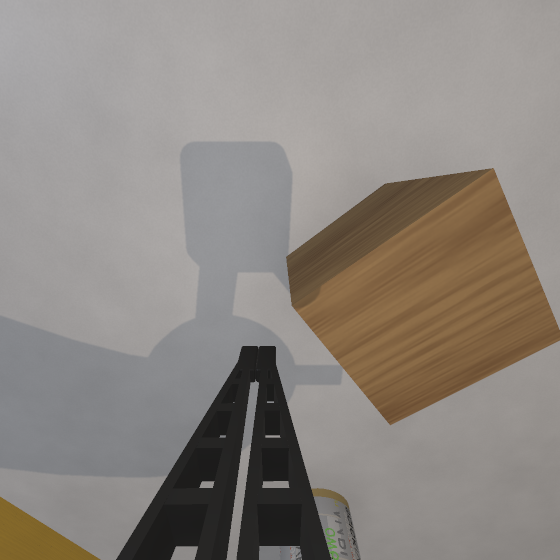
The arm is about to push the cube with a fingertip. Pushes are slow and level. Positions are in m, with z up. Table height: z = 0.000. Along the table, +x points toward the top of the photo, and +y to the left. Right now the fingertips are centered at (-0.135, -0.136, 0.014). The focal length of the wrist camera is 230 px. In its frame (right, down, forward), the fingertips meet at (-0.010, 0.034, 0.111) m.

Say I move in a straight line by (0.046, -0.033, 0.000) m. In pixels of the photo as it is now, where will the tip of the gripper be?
(335, 259)

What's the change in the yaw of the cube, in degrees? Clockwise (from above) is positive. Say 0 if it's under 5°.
30

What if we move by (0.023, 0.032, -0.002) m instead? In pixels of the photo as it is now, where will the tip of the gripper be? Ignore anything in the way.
(187, 307)

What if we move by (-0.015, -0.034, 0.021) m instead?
(337, 414)

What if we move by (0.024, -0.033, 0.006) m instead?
(333, 312)
